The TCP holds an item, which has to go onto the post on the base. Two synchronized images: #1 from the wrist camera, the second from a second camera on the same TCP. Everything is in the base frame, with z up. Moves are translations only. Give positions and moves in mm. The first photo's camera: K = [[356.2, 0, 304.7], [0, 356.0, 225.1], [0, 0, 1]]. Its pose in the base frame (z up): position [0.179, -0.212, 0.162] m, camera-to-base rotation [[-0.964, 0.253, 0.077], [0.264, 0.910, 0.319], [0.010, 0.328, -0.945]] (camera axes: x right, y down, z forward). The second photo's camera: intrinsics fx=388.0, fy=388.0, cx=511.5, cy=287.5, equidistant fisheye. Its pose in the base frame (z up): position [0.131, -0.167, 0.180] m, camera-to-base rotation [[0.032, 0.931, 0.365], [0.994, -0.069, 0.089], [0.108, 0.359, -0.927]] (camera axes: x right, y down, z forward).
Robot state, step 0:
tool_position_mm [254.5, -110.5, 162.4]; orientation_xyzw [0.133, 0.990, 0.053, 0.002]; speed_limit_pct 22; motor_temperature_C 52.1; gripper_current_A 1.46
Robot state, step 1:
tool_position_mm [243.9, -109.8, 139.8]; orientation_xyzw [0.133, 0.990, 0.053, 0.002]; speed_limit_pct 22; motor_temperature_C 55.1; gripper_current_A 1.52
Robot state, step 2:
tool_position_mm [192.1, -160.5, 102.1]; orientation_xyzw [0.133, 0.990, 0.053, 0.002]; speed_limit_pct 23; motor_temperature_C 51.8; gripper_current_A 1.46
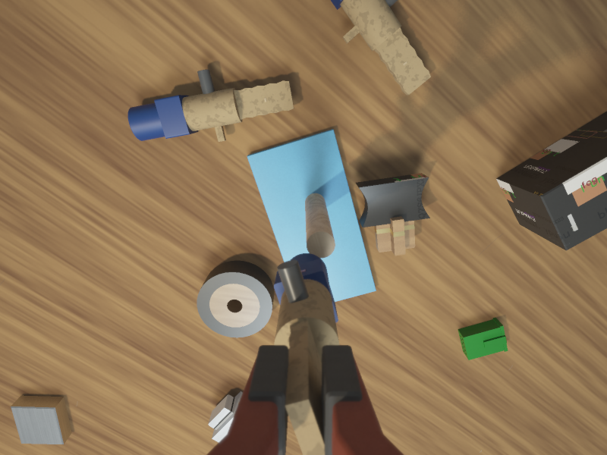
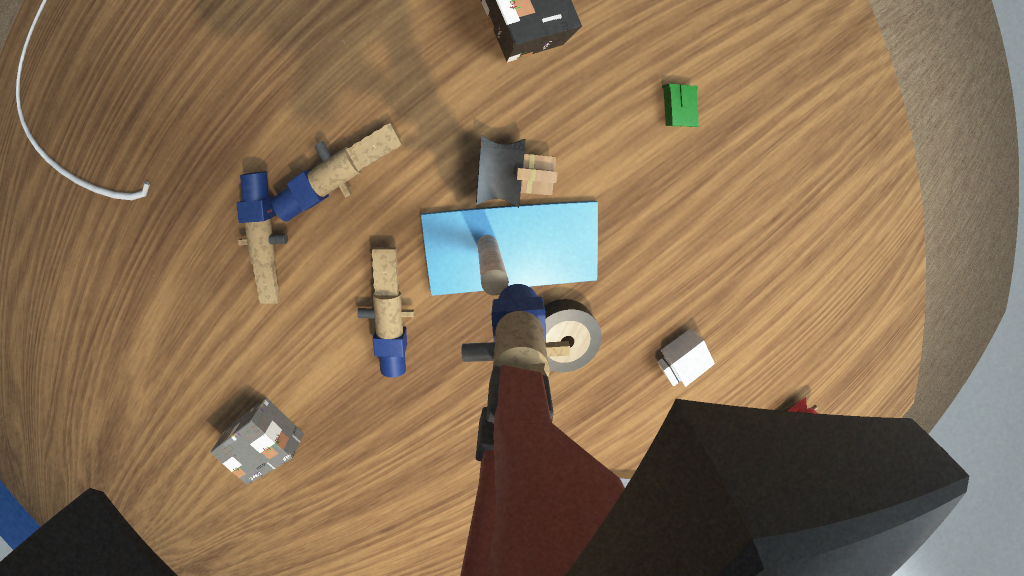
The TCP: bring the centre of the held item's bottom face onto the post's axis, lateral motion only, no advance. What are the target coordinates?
[183.9, -169.2, 102.1]

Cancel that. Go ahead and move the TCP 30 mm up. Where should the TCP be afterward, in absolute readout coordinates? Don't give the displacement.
[192.1, -160.5, 132.1]
